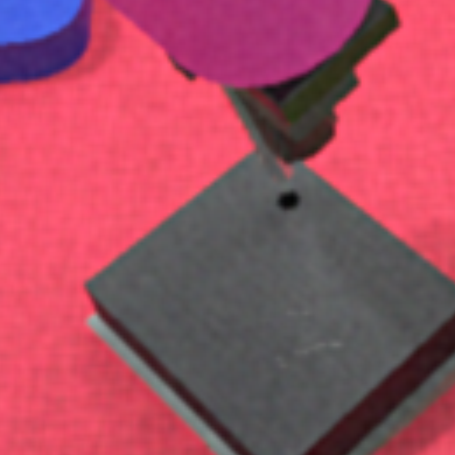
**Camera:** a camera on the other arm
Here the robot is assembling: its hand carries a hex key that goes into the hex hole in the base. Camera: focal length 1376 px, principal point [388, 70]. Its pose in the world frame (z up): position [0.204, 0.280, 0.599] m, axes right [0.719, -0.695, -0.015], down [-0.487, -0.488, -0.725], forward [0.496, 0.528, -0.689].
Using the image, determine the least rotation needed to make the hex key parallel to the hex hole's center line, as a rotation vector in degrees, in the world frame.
[1, 9, 0]
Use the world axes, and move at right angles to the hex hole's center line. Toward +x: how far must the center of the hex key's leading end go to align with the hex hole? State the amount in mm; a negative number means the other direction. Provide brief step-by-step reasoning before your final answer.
Move to the right ≈ -0.1 mm, along [0.86, -0.49, 0.11]
Move away from the viewer ≈ -2.5 mm, along [0.49, 0.87, 0.06]
x: -0.1 × 0.86 + -2.5 × 0.49 = -1.3 mm
=> -1.3
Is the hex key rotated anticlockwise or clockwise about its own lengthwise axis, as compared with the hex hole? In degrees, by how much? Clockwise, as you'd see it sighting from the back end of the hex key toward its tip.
Unclear from this view: somewhere between 20° clockwise and 23° anticlockwise. I'd look again from closer, or from another side.
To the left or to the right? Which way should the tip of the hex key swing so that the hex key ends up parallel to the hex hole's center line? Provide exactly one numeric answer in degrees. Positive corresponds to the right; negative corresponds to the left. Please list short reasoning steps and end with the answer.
Tip at [282, 174]
10 mm back along its center line: [269, 151]
If it were straight, that would be at [274, 146]
The difference has a component of 6.7 px to the left
At about 4.61 px/mm, that's 6.7 / 4.61 = 1.5 mm
Its back end leans asin(1.5 / 10) = 9° that way, so its tip points to the right
=> -9
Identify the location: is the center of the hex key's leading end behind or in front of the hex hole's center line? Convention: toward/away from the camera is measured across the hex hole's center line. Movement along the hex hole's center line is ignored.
Behind
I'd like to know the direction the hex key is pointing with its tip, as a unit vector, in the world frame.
[0.28, -0.01, -0.96]
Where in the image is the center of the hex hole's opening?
[288, 200]
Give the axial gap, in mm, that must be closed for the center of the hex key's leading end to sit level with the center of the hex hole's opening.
6.6 mm
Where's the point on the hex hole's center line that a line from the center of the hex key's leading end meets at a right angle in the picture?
[284, 182]
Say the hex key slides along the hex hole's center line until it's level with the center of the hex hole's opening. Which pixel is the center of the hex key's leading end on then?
[286, 191]
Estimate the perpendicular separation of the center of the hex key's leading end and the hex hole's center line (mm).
2.5
